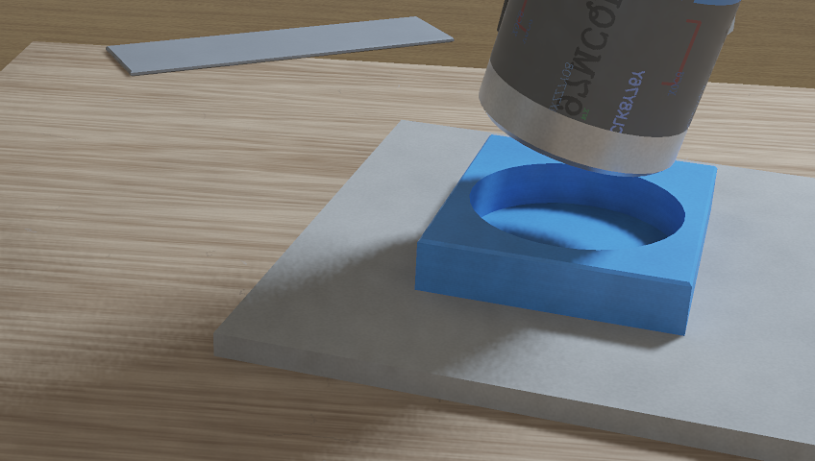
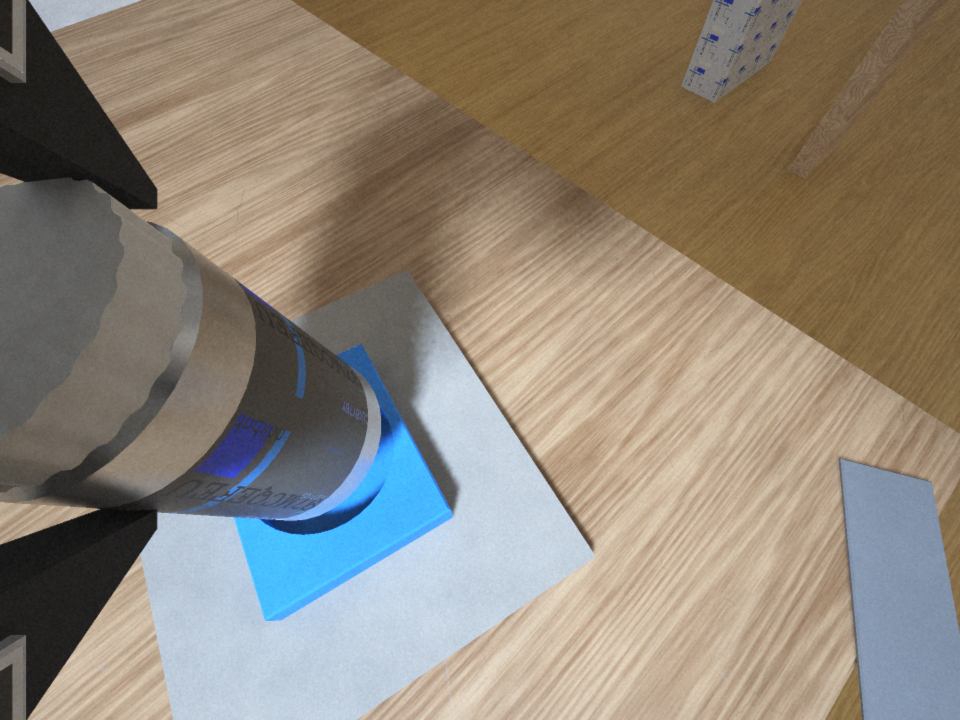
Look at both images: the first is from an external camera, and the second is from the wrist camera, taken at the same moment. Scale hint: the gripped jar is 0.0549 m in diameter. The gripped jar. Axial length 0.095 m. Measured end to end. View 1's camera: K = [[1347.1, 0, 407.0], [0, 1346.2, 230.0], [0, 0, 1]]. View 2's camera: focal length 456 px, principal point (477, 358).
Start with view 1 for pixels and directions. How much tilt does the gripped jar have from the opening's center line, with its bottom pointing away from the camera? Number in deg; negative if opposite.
1

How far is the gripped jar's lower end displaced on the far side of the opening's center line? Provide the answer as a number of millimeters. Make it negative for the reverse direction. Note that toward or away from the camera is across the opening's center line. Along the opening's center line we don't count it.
2

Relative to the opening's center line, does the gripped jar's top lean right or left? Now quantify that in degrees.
Right, 14°
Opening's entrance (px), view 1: (576, 203)
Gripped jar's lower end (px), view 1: (574, 129)
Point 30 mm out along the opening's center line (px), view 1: (587, 98)
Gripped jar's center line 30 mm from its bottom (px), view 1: (613, 26)
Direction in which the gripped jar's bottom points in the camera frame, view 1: [-0.27, 0.85, 0.44]
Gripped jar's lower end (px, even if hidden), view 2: (308, 436)
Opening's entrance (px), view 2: (317, 454)
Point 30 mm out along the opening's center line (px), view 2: (288, 425)
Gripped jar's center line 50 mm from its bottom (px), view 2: (197, 393)
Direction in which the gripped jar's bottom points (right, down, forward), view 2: [0.20, 0.36, 0.91]
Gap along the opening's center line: 20 mm
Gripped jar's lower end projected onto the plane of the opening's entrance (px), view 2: (325, 454)
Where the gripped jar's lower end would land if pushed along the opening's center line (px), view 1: (567, 199)
